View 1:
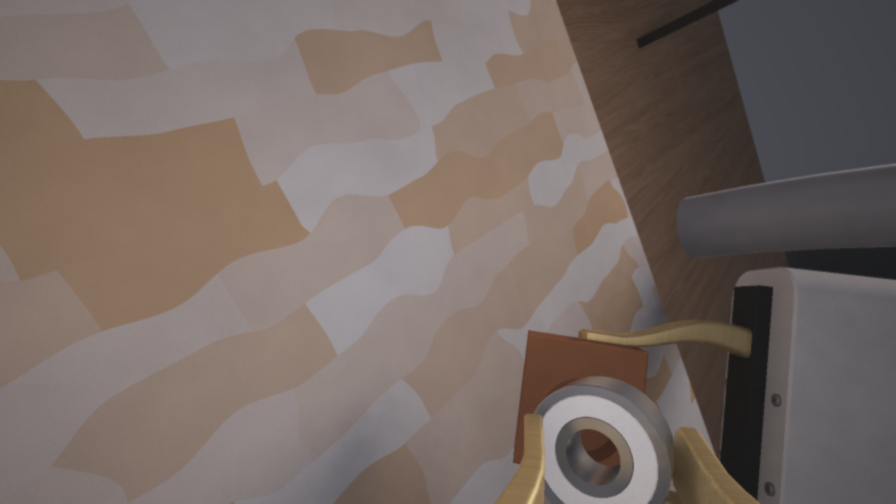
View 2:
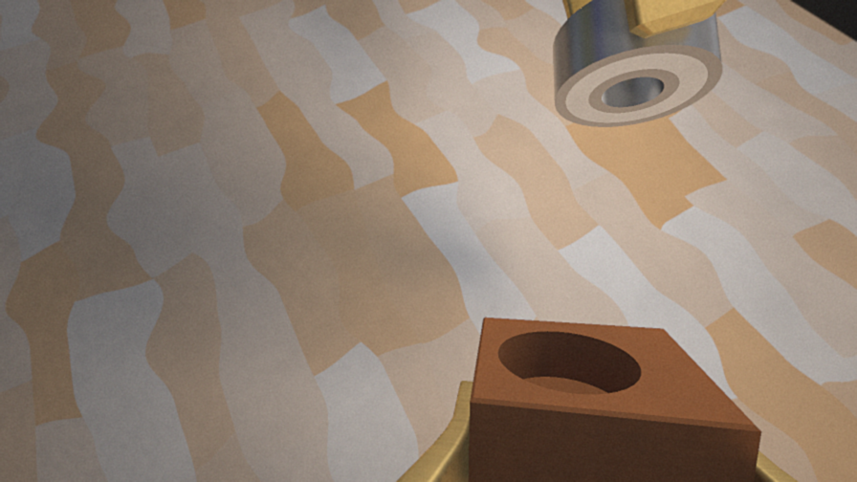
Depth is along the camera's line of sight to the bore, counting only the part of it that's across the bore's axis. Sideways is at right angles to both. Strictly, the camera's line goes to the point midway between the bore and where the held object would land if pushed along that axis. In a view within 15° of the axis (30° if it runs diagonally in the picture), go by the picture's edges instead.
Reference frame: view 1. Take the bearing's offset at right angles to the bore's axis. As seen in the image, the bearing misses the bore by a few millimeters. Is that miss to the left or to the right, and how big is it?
To the left, 1.8 mm
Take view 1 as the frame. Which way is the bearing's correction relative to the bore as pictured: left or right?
Right
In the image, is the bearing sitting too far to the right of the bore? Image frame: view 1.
No
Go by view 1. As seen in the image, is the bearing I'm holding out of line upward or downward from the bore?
upward
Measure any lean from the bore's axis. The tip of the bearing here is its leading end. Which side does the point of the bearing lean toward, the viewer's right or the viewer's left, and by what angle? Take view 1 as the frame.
The viewer's right, 21°
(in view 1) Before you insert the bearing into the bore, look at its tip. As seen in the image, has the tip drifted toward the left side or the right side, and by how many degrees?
The right side, 21 degrees
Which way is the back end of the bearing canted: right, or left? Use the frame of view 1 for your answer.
It's canted left.
